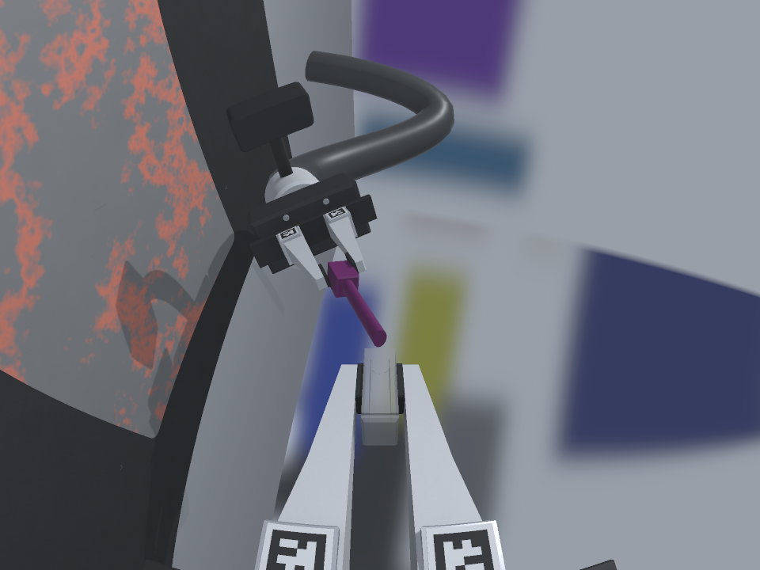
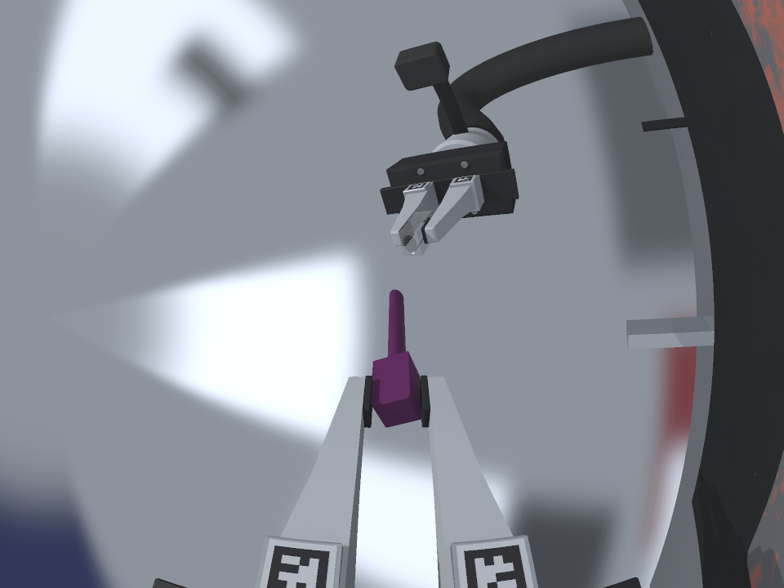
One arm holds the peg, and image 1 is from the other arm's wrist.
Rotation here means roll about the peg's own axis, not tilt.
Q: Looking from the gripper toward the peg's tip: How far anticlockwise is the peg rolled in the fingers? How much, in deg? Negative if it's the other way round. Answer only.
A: 20
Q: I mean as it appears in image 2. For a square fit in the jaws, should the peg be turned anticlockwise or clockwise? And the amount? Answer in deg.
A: 20° clockwise
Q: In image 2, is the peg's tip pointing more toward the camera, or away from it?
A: away
